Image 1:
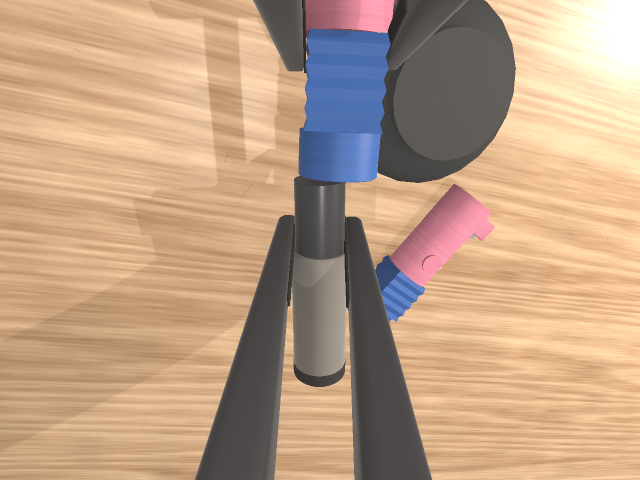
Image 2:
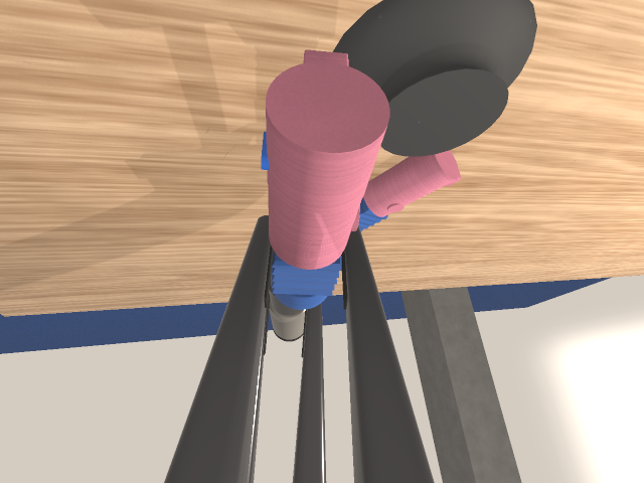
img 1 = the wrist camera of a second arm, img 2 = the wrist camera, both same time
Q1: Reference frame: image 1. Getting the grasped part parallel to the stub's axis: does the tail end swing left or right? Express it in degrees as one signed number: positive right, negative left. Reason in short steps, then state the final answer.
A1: Leading end at (337, 175)
50 mm back along its center line: (346, 8)
If it were straight, that would be at (340, 6)
The difference has a component of 6.8 px right
At about 3.39 px/mm, that's 6.8 / 3.39 = 2.0 mm
Its tail end leans asin(2.0 / 50) = 2° that way, so its leading end points left
Answer: -2
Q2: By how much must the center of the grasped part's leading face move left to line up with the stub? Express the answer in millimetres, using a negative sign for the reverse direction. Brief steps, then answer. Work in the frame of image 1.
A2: Leading end at (337, 175), stub at (319, 179)
Gap along the axis ≈ 1.5 mm
Pushed straight on, it lands at (337, 179)
Its miss has a component of 17.5 px right
Scale that way ≈ 2.95 px/mm
Offset = 17.5 / 2.95 = 5.9 mm
Answer: 5.9
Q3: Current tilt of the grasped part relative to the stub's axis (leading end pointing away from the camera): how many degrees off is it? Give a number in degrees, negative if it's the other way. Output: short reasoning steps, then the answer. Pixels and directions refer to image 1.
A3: Leading end at (337, 175)
50 mm back along its center line: (346, 8)
If it were straight, that would be at (340, 6)
The difference has a component of 1.6 px away from the camera
At about 0.53 px/mm, that's 1.6 / 0.53 = 3.0 mm
Its tail end leans asin(3.0 / 50) = 3° that way, so its leading end points toward the camera
Answer: -3
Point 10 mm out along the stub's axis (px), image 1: (319, 149)
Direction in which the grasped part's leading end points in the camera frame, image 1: [-0.04, 0.95, 0.31]
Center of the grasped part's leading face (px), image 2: (301, 281)
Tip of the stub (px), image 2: (287, 280)
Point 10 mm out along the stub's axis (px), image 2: (287, 272)
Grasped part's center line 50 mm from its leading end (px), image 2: (310, 222)
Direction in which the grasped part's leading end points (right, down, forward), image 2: [-0.11, 0.47, 0.87]
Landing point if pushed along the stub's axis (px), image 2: (301, 282)
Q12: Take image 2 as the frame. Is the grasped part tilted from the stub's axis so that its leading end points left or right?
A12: Left
